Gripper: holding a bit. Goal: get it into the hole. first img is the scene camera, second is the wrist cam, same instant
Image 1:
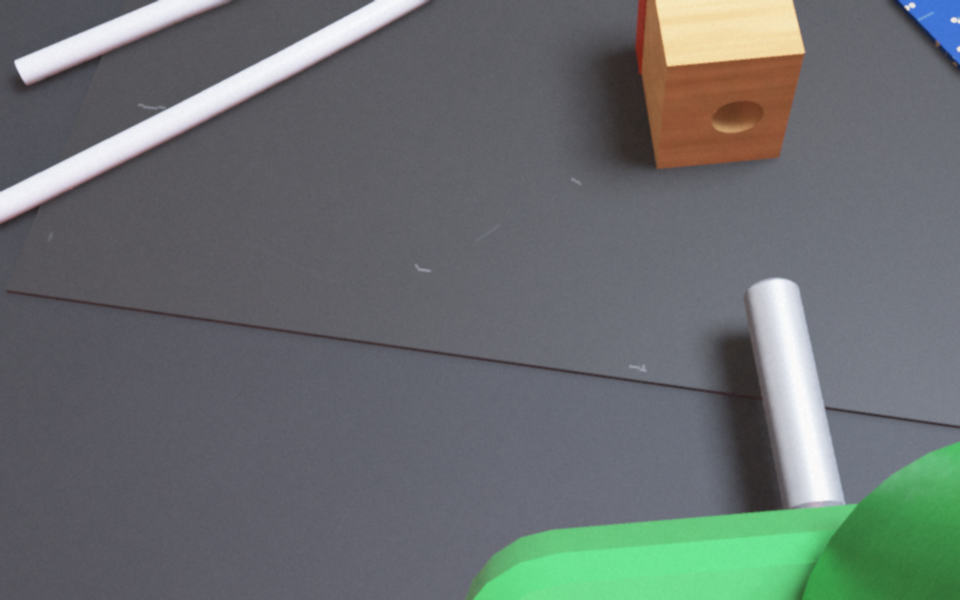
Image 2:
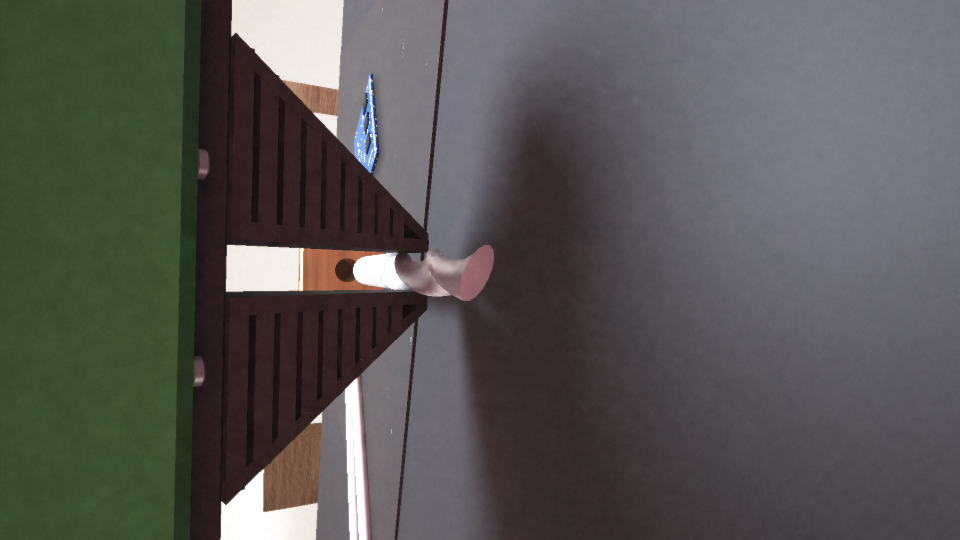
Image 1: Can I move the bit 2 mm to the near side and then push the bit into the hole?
Yes. It's already straight, so go ahead.
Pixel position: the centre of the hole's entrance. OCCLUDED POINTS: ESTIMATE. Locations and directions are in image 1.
(737, 116)
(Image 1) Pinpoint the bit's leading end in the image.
(770, 288)
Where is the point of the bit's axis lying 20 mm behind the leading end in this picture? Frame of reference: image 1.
(788, 379)
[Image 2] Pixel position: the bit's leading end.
(367, 270)
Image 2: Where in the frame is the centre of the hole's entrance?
(347, 270)
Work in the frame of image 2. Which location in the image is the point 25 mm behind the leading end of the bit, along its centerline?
(381, 270)
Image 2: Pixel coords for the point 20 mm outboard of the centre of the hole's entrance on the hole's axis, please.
(354, 270)
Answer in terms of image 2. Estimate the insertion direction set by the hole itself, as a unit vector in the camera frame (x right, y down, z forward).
[-0.41, 0.00, 0.91]
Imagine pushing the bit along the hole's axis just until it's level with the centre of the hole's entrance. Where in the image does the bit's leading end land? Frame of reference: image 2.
(351, 270)
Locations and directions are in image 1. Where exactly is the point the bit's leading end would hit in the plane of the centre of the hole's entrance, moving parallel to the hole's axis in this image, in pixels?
(736, 121)
